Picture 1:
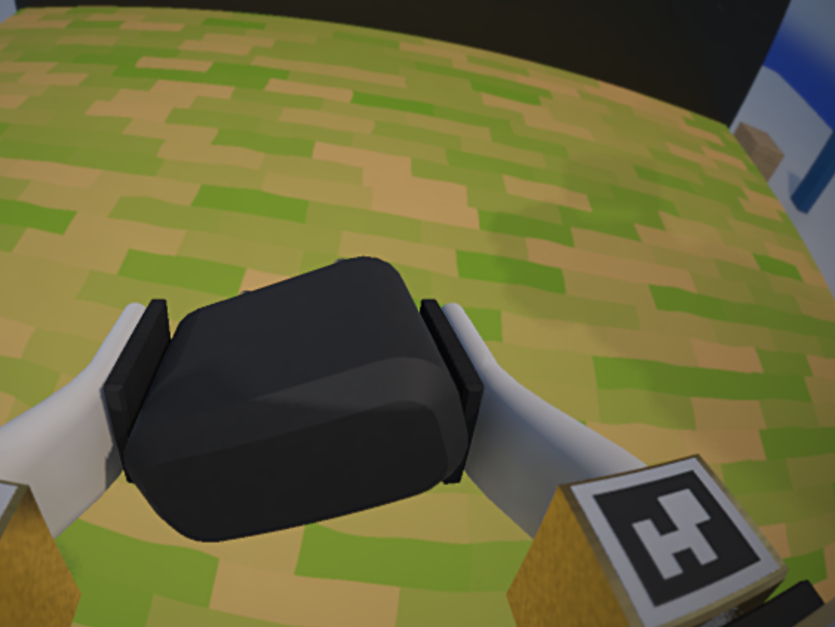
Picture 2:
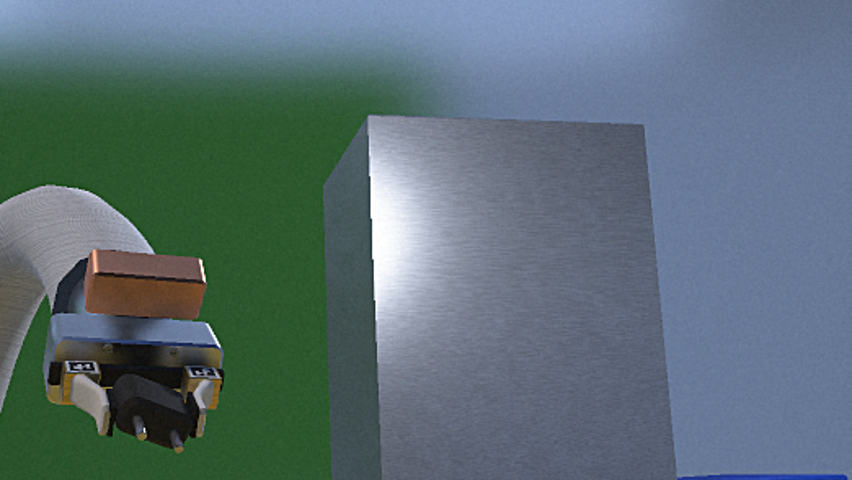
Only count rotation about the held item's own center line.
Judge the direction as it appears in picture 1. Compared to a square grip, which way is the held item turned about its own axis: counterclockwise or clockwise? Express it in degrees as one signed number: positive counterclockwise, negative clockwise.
20

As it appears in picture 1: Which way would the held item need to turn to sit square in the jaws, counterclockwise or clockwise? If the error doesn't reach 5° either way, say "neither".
Clockwise

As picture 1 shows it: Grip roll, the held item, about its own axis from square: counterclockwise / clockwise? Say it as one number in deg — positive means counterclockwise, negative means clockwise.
20
